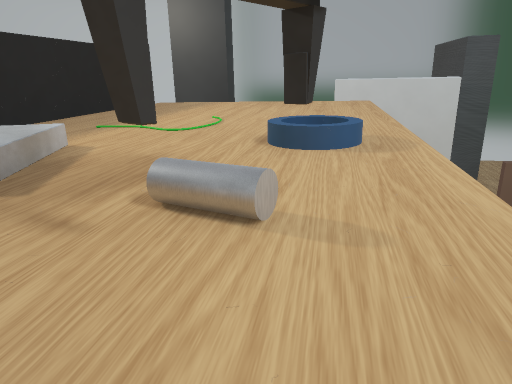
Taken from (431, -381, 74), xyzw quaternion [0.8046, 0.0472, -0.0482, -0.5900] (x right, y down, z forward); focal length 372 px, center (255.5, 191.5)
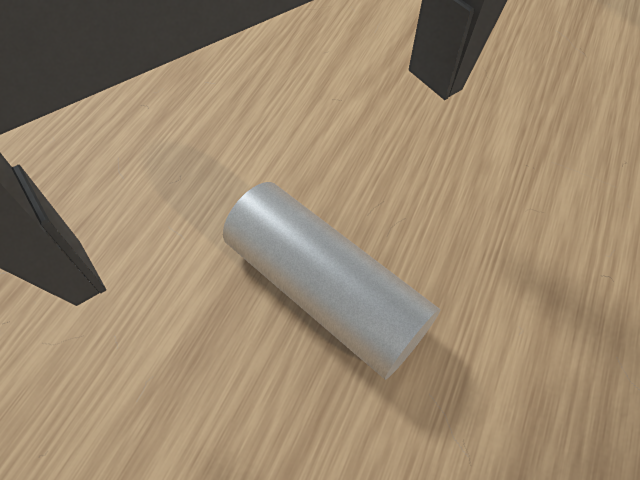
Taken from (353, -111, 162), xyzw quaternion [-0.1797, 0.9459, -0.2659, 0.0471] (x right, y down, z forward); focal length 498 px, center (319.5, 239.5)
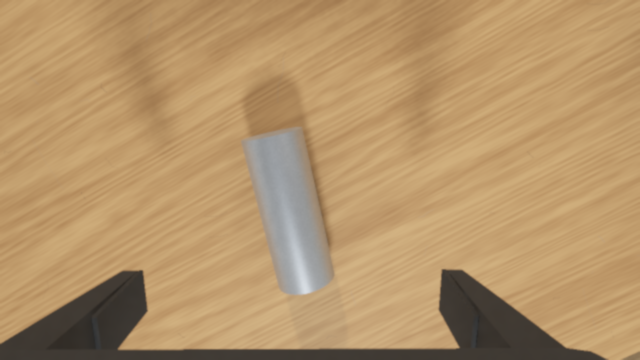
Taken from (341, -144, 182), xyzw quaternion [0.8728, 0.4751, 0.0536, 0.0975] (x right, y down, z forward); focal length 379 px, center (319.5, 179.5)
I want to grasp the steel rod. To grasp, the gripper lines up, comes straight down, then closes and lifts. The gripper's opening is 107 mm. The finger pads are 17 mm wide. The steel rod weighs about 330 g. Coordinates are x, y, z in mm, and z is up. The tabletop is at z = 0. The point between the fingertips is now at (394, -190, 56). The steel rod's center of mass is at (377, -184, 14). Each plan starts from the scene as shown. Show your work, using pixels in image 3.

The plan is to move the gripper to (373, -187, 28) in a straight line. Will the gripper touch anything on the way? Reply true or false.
Path of the gripper's tip: (292, 290) to (275, 214)
Height above the table: 56 mm to 28 mm
Nothing is in the way.
Answer: false

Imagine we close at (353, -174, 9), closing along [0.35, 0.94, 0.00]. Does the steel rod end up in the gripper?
Open fingertips: (166, 177) and (392, 127)
Their height above the table: 9 mm
Way in: clear.
The fingers overlap it by 19 mm from their tips.
Width at the pads: 27 mm
Once gripped, the pads press on it head-on.
Weight: about 330 g
Center of mass: (289, 209), 26 mm horizontally from the middle of where it's gripped
The pads can hold that.
Answer: Yes

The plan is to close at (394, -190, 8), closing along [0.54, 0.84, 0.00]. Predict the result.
Open fingertips: (189, 240) and (409, 240)
Their height above the table: 8 mm
Way in: clear.
The fingers overlap it by 19 mm from their tips.
Width at the pads: 31 mm
Once gripped, the pads press on it about 5° from head-on.
Weight: about 330 g
Center of mass: (289, 209), 18 mm horizontally from the middle of where it's gripped
The pads can hold that.
Answer: It's held firmly, and lifts cleanly.

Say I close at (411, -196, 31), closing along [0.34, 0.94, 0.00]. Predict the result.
Open fingertips: (190, 321) and (427, 271)
Their height above the table: 31 mm
Way in: clear.
Between the pads: nothing. They close 3 mm short of it.
Answer: The fingers miss it, and close on air.

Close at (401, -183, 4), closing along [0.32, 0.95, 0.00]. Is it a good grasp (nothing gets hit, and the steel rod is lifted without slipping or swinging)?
Open fingertips: (216, 264) and (424, 215)
Their height above the table: 4 mm
Way in: clear.
The fingers overlap it by 23 mm from their tips.
Width at the pads: 28 mm
Once gripped, the pads press on it about 5° from head-on.
Weight: about 330 g
Center of mass: (289, 209), 22 mm horizontally from the middle of where it's gripped
The pads can hold that.
Answer: Yes
